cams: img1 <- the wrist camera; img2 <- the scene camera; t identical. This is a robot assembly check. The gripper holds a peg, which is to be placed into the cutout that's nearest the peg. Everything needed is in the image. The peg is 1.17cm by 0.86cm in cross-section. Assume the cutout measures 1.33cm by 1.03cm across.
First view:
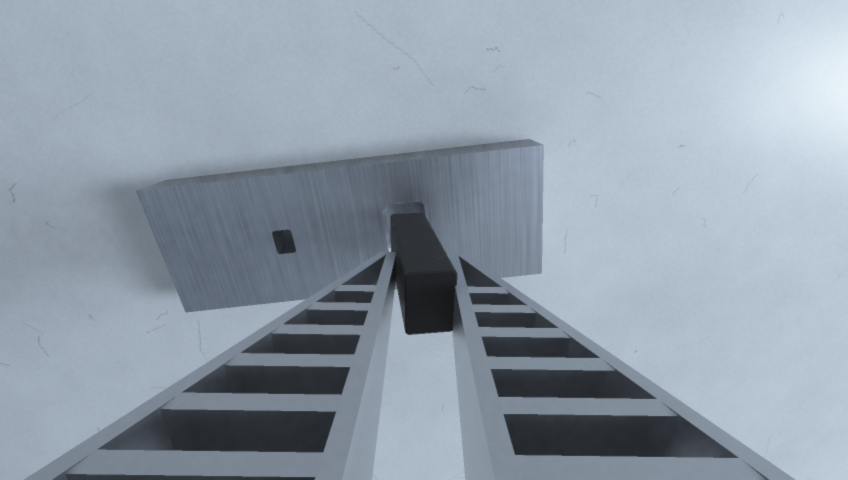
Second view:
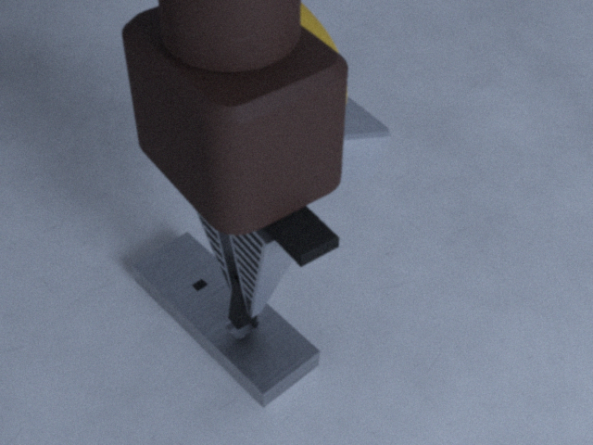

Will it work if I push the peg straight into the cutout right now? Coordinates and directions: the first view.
Not yet. Tilt the peg's tail end 6.8° left and 2.1° farther from the camera, pivoting on its tip. Turn it 6.9° counterclockwise, as seen from its tail end. Then push it straight in.

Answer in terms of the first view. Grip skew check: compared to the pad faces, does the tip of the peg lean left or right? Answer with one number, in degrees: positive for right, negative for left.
-8.9
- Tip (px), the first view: [407, 235]
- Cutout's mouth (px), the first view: [407, 228]
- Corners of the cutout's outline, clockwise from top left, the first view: [383, 206], [423, 201], [429, 249], [391, 253]
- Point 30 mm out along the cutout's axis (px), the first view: [405, 283]
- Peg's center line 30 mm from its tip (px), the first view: [427, 292]
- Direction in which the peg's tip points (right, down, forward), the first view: [-0.15, -0.34, 0.93]
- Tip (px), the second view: [242, 318]
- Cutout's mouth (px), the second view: [242, 324]
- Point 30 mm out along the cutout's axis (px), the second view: [241, 285]
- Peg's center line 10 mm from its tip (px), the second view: [244, 307]
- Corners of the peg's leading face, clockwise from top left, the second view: [227, 317], [247, 306], [257, 319], [237, 330]
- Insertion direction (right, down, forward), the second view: [-0.04, 0.68, 0.73]
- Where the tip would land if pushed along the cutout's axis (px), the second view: [242, 325]
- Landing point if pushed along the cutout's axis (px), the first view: [408, 228]

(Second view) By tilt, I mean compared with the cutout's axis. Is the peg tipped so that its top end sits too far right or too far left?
right
